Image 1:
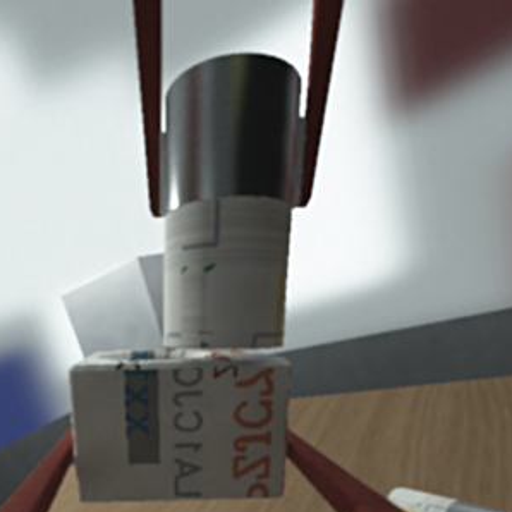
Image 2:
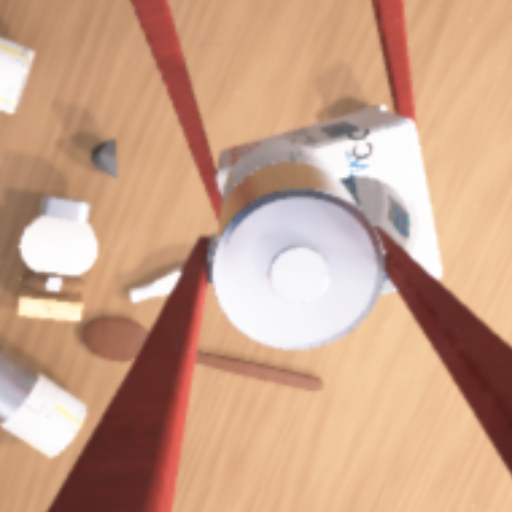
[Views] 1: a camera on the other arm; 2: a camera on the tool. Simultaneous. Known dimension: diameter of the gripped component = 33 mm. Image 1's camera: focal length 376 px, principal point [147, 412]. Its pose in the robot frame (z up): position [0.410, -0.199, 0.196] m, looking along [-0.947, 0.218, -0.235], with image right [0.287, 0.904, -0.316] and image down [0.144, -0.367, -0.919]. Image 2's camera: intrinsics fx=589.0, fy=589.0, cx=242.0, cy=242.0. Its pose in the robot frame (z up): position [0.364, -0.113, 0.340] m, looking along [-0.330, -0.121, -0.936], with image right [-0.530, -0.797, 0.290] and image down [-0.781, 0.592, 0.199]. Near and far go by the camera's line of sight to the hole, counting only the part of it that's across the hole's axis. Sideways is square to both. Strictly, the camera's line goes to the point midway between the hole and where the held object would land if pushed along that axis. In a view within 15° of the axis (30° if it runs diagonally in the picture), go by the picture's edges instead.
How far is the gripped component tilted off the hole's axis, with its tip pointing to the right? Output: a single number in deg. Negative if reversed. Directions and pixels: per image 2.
1
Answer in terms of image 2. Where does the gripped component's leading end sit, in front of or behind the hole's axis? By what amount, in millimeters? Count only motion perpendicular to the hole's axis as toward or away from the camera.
21.2 mm in front
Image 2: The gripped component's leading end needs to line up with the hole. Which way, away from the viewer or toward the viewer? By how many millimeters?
21.2 mm away
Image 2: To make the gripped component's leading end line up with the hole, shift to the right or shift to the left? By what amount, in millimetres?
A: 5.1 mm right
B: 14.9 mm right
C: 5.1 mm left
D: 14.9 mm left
B
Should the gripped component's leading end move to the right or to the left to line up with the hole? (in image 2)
Right
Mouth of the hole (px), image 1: [153, 354]
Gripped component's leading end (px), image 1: [221, 346]
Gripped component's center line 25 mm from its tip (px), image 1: [225, 252]
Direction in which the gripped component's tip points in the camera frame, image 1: [0.01, 0.97, 0.23]
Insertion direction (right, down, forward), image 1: [0.03, 0.97, 0.22]
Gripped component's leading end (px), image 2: [280, 197]
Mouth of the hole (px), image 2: [356, 231]
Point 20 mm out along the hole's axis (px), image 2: [371, 253]
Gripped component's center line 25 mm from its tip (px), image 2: [286, 221]
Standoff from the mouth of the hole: 3.2 mm
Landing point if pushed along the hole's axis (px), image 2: [279, 195]
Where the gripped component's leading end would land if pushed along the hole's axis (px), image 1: [221, 357]
